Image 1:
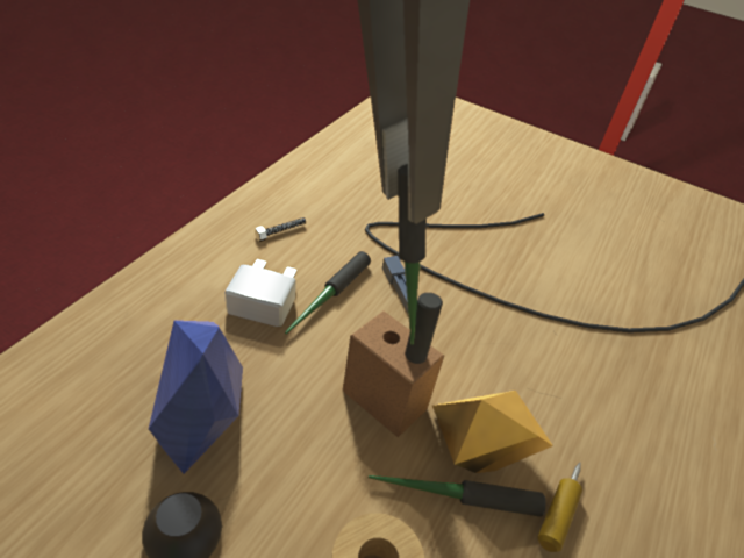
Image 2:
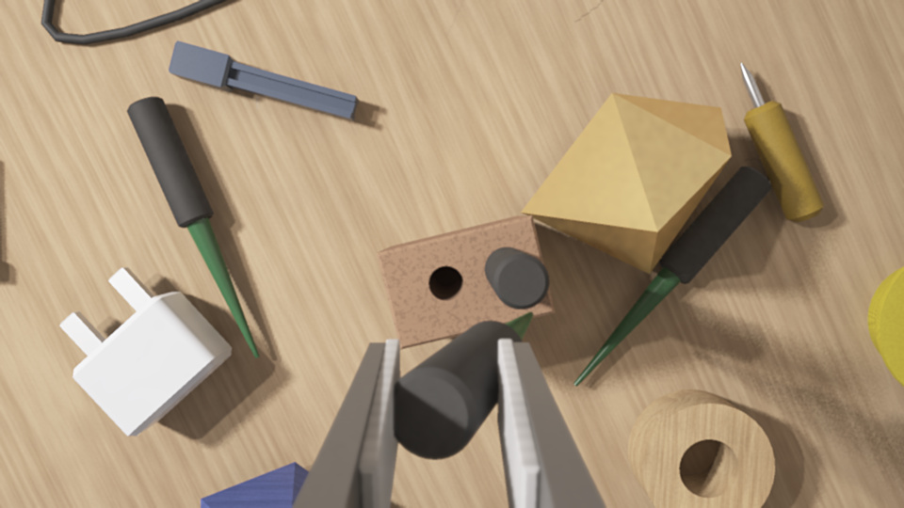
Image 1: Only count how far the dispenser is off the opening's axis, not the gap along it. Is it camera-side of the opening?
Yes.
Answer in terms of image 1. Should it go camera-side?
No.
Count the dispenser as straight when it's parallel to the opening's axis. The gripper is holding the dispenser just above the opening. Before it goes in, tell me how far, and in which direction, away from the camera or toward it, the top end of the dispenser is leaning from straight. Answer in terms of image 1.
9 degrees, away from the camera
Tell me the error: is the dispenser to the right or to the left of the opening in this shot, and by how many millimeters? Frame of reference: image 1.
To the right, 11 millimeters
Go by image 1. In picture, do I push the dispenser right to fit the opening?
No
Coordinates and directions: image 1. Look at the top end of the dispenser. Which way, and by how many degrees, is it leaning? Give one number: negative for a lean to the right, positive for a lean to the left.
+11°
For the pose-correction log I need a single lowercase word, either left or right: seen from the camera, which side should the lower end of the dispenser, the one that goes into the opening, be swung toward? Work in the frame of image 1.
left
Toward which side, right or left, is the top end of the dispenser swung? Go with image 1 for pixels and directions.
left
